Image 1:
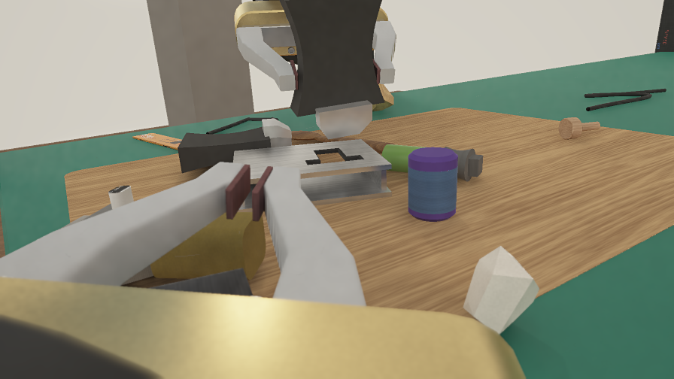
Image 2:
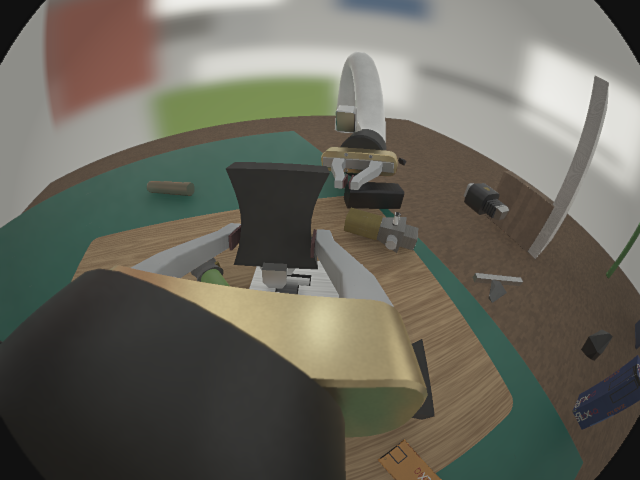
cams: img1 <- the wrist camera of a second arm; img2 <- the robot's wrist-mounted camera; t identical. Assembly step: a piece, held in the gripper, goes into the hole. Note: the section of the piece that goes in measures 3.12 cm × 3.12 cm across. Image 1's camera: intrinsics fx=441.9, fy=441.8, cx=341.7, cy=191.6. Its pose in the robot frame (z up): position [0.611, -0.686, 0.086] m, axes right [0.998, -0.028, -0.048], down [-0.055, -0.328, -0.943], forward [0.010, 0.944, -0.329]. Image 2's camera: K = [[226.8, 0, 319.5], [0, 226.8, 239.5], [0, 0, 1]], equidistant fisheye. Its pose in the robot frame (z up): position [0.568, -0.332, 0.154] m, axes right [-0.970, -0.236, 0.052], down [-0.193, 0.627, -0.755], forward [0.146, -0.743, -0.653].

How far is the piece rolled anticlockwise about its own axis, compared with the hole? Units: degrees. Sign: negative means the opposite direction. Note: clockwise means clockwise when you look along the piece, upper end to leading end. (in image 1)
7

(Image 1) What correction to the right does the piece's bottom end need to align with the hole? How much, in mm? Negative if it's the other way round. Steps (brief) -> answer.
Leading end at [338, 130], hole at [330, 155]
Gap along the axis ≈ 14.4 mm
Pushed straight in, it lands at [340, 153]
Its miss has a component of 9.2 px to the right
Scale that way ≈ 1.63 px/mm
Offset = 9.2 / 1.63 = 5.6 mm
Answer: -5.6

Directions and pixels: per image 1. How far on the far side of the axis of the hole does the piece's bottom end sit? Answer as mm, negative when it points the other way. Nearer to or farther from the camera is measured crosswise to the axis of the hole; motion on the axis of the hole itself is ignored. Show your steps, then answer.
Image 1: leading end at [338, 130], hole at [330, 155]
Image 2: leading end at [276, 278], hole at [286, 290]
Let g be the gap along the axis, d the offset away from image 1's camera, and s the offset to the right in image 1
s ≈ 5.7 mm
In image 1 it looks 14.5 mm out along the axis: 0.97 g + 0.25 d = 14.5
In image 2 it looks 8.7 mm out along the axis: 0.59 g - 0.74 d + 0.32 s = 8.7
Solving: g = 14.4 mm, d = 2.2 mm
Answer: 2.2

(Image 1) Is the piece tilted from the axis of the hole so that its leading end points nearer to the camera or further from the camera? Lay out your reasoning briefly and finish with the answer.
If it were straight, the piece would be seen about 79° from end-on
It's seen about 68° from end-on
Its upper end leans 79 - 68 = 11° nearer to the camera, so its leading end points further from the camera
Answer: further
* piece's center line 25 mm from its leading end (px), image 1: [336, 90]
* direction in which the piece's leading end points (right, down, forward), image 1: [0.05, 0.86, 0.51]
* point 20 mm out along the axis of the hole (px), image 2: [285, 272]
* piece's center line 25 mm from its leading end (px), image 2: [276, 247]
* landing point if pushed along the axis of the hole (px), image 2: [278, 291]

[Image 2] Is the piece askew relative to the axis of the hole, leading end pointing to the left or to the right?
left

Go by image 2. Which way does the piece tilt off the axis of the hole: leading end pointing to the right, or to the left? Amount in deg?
left, 5°
